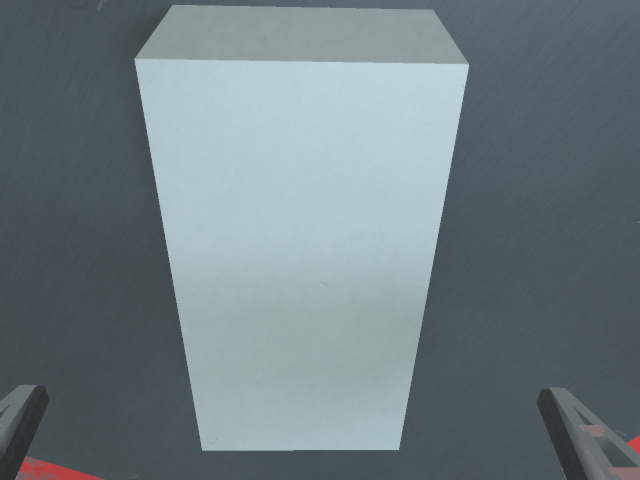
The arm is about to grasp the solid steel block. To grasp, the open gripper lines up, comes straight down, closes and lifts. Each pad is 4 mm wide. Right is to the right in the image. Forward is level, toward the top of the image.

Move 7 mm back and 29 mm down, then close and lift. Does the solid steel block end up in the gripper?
No

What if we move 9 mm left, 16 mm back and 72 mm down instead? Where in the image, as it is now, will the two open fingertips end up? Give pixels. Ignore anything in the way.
(118, 238) and (424, 242)
